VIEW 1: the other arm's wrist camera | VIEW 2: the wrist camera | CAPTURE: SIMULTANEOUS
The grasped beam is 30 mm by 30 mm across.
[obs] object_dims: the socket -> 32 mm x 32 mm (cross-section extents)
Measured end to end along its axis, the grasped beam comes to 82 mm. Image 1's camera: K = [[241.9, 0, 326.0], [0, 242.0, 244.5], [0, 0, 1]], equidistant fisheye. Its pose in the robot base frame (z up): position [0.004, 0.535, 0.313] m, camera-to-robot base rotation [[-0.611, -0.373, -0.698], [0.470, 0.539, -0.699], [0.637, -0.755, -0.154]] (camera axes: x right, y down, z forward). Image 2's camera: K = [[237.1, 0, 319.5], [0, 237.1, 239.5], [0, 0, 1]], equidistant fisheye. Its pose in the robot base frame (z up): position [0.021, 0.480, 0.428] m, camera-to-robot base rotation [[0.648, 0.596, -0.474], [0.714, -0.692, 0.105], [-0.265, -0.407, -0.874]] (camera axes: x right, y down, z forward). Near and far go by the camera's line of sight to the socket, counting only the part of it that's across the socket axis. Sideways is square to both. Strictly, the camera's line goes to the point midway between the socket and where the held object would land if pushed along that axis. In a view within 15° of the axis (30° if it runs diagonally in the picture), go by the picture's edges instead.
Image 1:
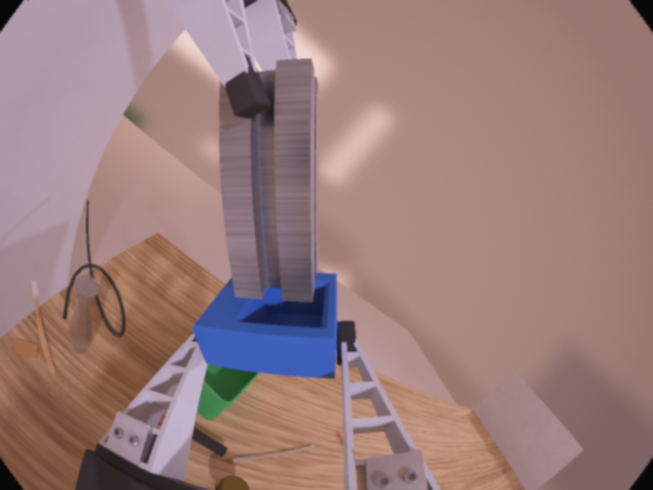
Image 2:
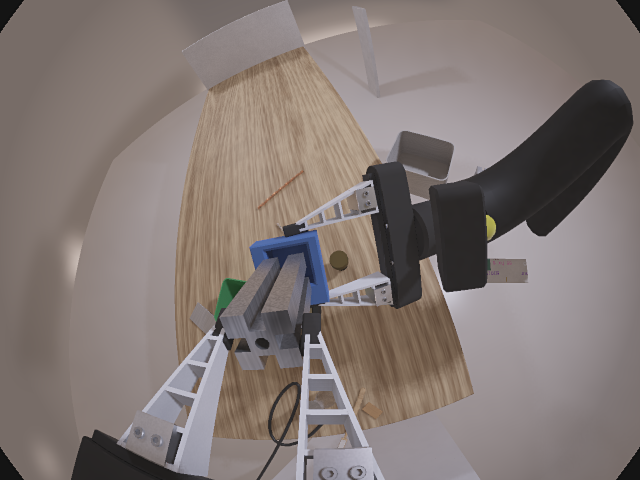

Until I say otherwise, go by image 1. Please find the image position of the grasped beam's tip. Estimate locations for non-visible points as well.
(280, 280)

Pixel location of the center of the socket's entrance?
(287, 299)

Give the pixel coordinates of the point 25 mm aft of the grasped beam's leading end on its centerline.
(276, 223)

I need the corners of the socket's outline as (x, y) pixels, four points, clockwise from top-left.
(262, 280), (325, 283), (321, 324), (240, 318)

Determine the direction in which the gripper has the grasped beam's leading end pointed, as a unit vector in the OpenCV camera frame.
[-0.01, 0.94, 0.35]

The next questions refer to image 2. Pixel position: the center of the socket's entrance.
(289, 268)

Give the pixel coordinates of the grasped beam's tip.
(287, 275)

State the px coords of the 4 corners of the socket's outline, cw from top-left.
(265, 251), (306, 244), (314, 283), (275, 289)

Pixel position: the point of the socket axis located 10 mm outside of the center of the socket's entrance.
(288, 272)

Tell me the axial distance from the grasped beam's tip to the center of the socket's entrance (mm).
8.7

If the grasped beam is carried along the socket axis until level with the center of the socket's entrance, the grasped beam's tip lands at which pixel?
(289, 271)

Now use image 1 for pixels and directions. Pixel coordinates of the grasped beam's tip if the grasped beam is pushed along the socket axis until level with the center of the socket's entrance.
(282, 297)

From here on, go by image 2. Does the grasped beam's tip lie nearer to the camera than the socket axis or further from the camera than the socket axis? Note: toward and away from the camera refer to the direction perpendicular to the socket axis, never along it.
Further

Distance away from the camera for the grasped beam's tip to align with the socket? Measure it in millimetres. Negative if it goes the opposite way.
-2.8

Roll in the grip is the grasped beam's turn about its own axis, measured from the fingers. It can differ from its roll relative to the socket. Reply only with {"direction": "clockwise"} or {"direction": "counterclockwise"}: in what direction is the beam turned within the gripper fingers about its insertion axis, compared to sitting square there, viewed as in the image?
{"direction": "counterclockwise"}

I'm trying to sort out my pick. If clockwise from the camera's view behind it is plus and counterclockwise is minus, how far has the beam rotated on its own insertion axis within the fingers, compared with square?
-11°
